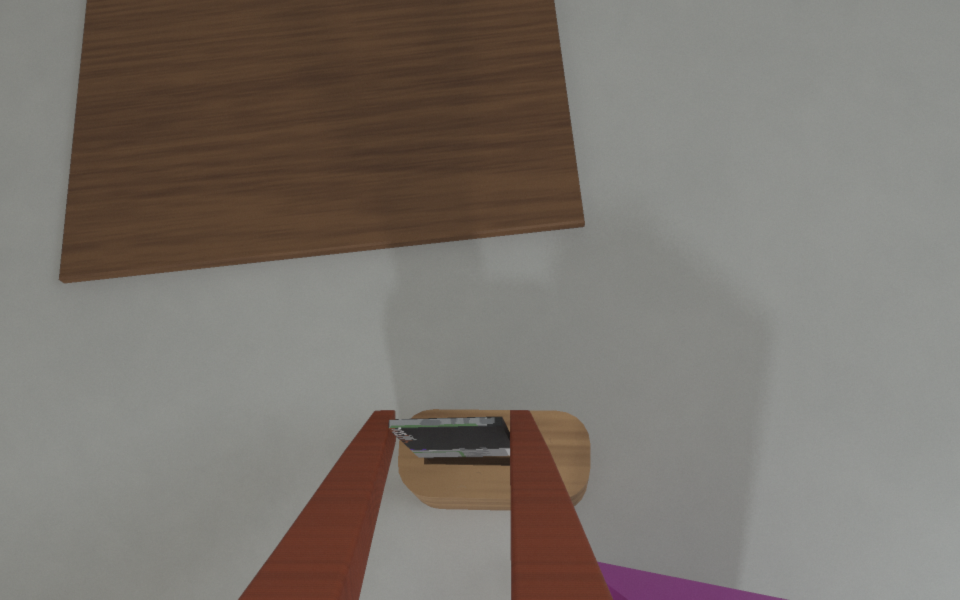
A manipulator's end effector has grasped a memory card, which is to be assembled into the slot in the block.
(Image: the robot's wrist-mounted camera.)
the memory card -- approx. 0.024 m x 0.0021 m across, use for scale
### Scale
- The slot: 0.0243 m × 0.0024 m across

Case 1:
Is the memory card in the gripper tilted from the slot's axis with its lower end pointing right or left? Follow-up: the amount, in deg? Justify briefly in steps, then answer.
Lower end at (467, 452)
30 mm back along its center line: (446, 424)
If it were straight, that would be at (454, 424)
The difference has a component of 7.7 px left
At about 4.73 px/mm, that's 7.7 / 4.73 = 1.6 mm
Its tail end leans asin(1.6 / 30) = 3° that way, so its lower end points right
Answer: 3 degrees right
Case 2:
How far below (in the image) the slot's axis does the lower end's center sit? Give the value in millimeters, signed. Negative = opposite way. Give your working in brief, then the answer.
Lower end at (467, 452), slot at (472, 460)
Gap along the axis ≈ 6.2 mm
Pushed straight in, it lands at (470, 457)
Its miss has a component of 3.1 px toward the top of the picture
Scale that way ≈ 4.03 px/mm
Offset = 3.1 / 4.03 = 0.8 mm
Answer: -0.8
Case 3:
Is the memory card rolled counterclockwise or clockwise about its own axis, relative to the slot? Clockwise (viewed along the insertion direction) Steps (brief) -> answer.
Across its lower end, its midline runs from (418, 453) to (517, 451)
Matched to the slot, that would run from (419, 452) to (517, 452)
So it's rolled about 2° counterclockwise
Answer: counterclockwise
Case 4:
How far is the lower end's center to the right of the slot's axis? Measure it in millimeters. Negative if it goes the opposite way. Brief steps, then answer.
Lower end at (467, 452), slot at (472, 460)
Gap along the axis ≈ 6.2 mm
Pushed straight in, it lands at (470, 457)
Its miss has a component of 2.6 px left
Scale that way ≈ 4.01 px/mm
Offset = 2.6 / 4.01 = 0.6 mm
Answer: -0.6
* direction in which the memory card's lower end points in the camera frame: [0.14, 0.35, 0.93]
